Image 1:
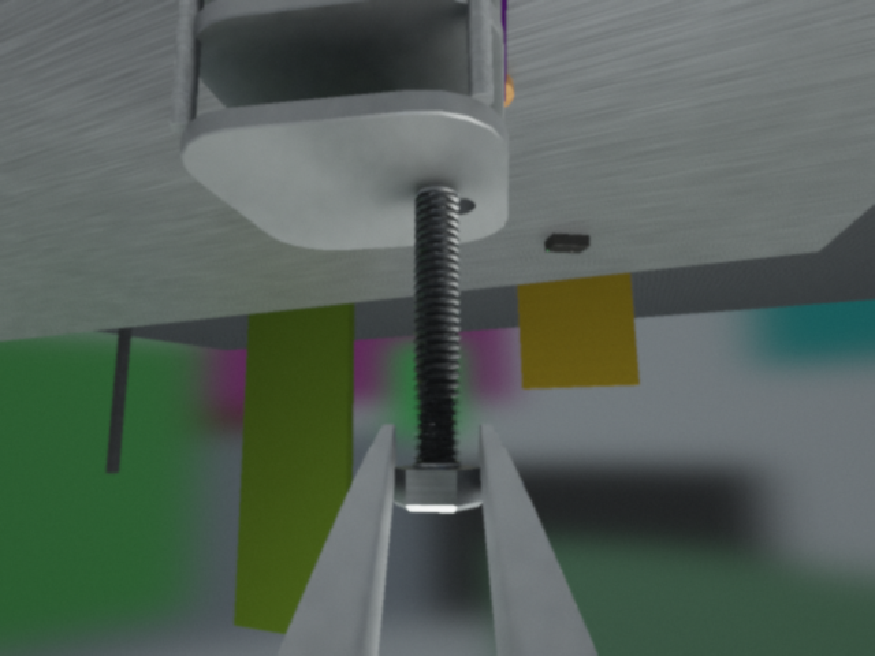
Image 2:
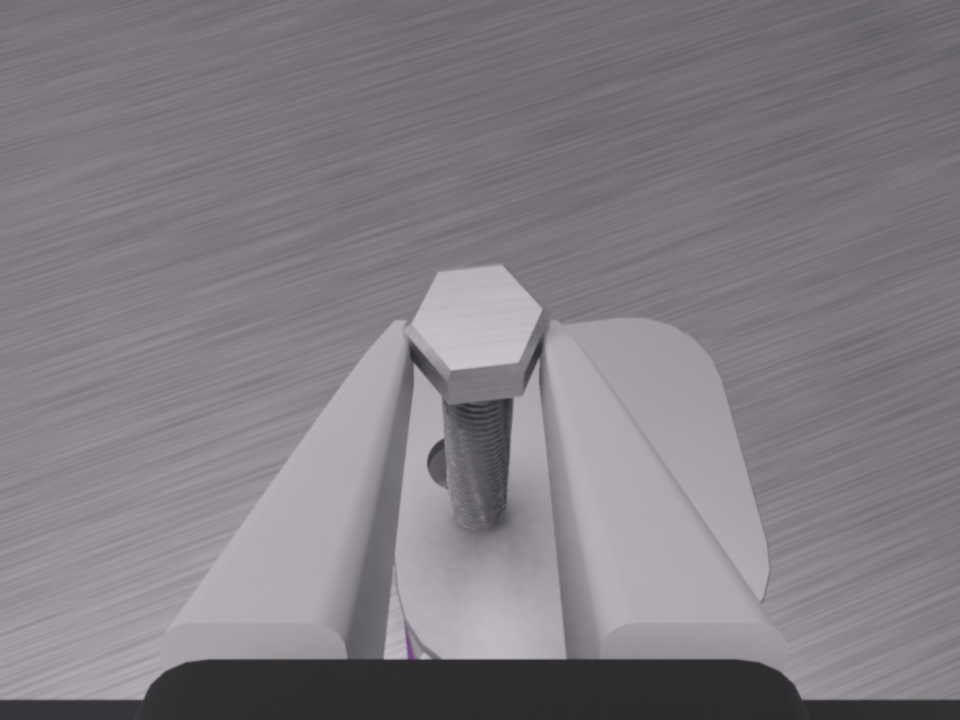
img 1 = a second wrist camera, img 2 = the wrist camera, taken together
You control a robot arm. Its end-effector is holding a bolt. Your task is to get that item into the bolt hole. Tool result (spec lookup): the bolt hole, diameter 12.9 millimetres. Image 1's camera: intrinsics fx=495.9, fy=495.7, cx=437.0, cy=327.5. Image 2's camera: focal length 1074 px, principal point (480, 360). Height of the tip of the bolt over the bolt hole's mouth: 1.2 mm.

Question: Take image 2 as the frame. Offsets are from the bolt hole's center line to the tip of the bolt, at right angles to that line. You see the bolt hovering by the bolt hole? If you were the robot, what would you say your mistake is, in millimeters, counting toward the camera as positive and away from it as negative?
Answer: +10.3 mm
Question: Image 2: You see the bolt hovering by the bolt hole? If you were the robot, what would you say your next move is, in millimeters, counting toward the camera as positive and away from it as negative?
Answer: -10.3 mm
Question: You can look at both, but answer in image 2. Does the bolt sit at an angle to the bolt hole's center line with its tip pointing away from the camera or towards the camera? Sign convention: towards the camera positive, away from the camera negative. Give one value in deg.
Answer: -2
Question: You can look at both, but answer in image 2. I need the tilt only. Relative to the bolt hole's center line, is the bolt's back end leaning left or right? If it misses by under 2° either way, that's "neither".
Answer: neither
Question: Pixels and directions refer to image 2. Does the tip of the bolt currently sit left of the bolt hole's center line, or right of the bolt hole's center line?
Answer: Right
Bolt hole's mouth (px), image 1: (452, 206)
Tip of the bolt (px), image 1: (436, 195)
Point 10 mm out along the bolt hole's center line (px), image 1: (453, 241)
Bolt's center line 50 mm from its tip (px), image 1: (436, 389)
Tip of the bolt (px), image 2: (478, 504)
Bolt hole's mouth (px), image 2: (457, 462)
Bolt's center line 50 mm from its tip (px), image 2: (477, 397)
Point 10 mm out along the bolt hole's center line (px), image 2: (455, 441)
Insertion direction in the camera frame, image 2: [0.02, 0.50, 0.87]
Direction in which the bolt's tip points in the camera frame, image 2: [0.00, 0.47, 0.88]
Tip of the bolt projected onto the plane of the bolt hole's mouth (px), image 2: (478, 506)
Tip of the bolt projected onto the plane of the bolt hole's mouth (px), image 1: (436, 191)
